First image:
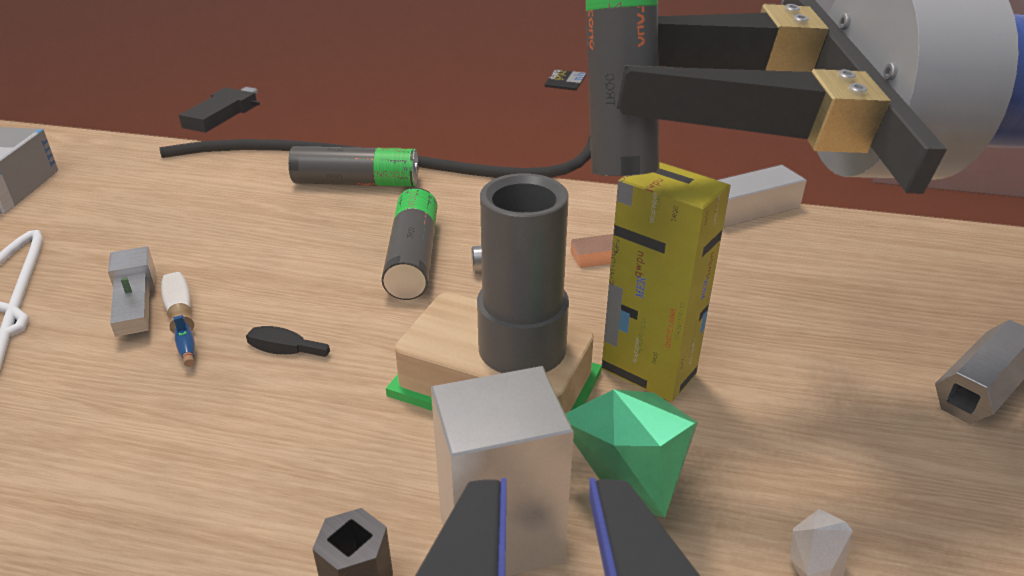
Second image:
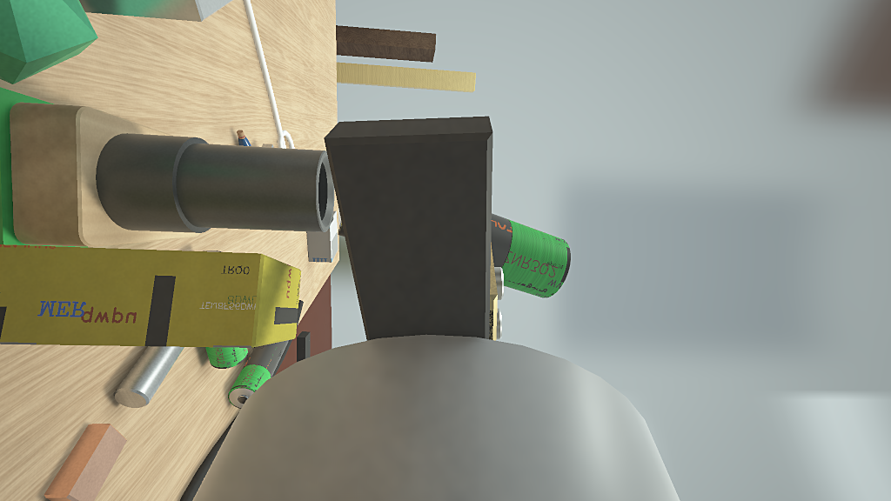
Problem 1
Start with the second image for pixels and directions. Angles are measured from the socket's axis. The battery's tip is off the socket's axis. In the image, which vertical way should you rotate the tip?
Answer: Down
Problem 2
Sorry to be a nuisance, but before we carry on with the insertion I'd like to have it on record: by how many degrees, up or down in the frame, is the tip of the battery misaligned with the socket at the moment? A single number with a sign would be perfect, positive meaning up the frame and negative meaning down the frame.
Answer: +16.5°
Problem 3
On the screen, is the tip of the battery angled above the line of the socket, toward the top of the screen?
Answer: Yes
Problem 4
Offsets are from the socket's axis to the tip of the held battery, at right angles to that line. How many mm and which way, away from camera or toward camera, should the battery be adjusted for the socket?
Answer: 32.6 mm away from the camera.
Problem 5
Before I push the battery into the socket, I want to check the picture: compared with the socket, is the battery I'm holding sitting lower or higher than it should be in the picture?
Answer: lower
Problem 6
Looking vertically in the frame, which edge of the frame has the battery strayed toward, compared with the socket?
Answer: The bottom edge
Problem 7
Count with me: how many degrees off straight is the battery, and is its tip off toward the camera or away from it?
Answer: 10.7 degrees, toward the camera.
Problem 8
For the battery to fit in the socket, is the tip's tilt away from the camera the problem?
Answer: No
